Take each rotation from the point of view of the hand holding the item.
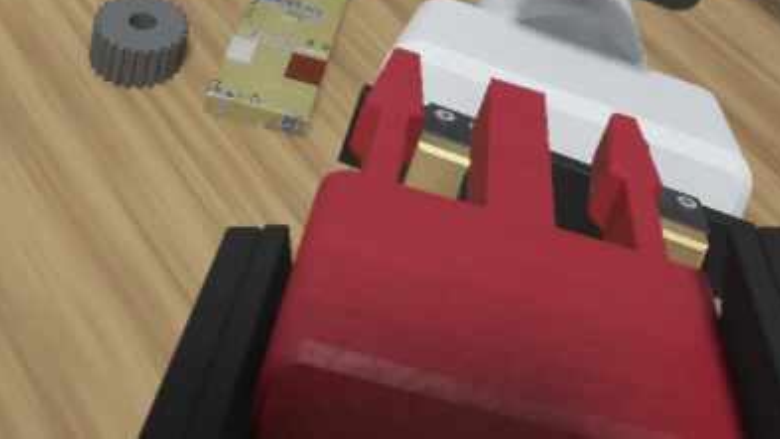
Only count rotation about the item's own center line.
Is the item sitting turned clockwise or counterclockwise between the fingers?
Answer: clockwise
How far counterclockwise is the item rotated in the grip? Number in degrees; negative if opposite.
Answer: -19
